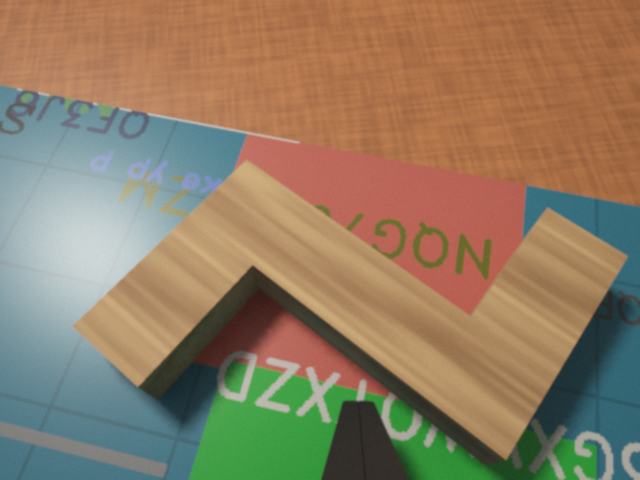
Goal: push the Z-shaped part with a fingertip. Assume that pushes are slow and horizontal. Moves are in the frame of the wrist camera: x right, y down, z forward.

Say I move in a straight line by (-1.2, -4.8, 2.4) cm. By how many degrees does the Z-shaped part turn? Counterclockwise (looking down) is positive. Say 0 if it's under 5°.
-12
